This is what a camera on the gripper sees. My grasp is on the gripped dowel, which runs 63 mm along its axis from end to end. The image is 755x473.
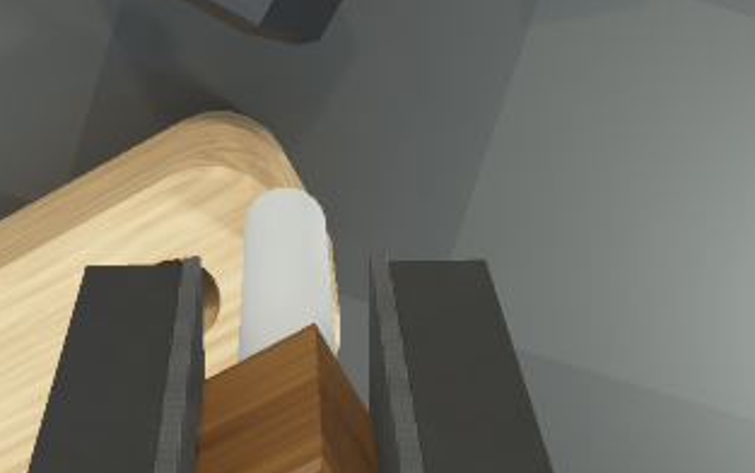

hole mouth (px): (177, 300)
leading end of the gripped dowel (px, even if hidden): (285, 223)
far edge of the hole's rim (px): (173, 342)
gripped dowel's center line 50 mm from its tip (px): (289, 461)
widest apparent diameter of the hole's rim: 87 px
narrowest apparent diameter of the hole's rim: 83 px
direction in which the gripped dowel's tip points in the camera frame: [0.01, -0.22, 0.98]
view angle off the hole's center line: 18 degrees
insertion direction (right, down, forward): [0.01, -0.16, 0.99]
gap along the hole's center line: 1.5 mm
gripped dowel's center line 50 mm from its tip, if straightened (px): (288, 419)
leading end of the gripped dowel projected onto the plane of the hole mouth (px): (285, 219)
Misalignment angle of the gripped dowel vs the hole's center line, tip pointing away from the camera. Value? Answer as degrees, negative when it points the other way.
-3
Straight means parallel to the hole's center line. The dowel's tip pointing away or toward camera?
toward
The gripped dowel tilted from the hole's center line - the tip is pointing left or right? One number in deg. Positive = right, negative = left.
0
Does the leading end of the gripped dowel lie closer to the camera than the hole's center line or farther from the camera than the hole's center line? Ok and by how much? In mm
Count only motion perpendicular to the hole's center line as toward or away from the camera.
closer, 9.2 mm
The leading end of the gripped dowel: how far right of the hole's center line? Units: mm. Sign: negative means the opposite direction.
9.8
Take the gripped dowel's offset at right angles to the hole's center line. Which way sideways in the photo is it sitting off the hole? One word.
right
